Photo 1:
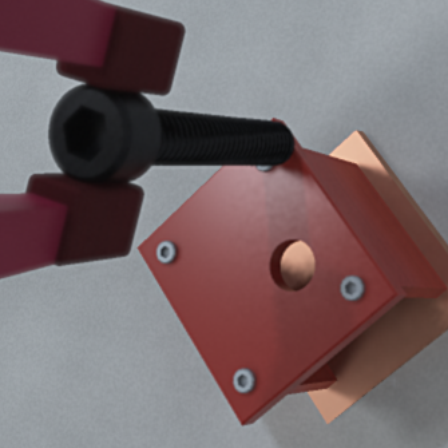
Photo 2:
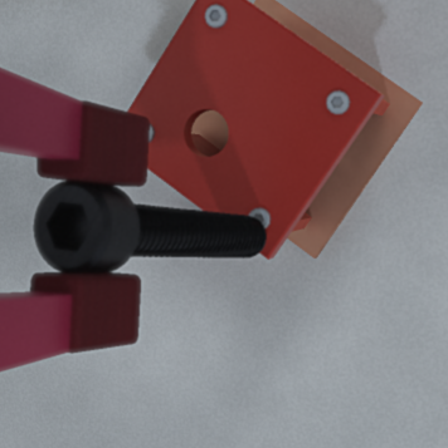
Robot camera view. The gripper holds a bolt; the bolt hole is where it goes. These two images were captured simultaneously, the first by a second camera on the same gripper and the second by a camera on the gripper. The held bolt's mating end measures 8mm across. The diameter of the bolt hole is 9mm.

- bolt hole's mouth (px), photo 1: (291, 265)
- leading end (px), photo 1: (275, 143)
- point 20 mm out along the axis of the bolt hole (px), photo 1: (228, 260)
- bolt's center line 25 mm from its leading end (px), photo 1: (205, 139)
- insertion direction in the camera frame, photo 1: [0.47, 0.13, 0.88]
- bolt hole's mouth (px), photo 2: (206, 133)
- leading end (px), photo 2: (248, 236)
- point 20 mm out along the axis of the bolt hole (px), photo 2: (163, 129)
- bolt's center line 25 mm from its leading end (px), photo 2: (181, 233)
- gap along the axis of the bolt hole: 1.8 mm
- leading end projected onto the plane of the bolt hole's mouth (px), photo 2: (251, 236)
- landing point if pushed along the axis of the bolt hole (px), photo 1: (280, 145)
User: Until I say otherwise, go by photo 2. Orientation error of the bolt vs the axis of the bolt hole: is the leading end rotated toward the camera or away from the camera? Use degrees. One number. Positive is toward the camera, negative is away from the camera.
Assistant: 7
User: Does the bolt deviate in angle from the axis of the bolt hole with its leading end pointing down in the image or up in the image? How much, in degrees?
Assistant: 6° down
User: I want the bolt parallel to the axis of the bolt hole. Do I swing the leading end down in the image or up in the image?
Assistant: up
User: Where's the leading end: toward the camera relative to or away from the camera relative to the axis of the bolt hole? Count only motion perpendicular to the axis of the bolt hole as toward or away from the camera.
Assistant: toward
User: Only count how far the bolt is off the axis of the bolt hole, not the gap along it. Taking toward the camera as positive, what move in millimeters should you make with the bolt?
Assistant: -7.5 mm
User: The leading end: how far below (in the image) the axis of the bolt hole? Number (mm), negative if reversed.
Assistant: 19.7
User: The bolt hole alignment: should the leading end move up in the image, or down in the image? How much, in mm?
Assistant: 19.7 mm up
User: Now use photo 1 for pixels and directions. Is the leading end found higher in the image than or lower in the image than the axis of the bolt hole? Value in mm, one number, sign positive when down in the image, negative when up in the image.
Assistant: -20.0
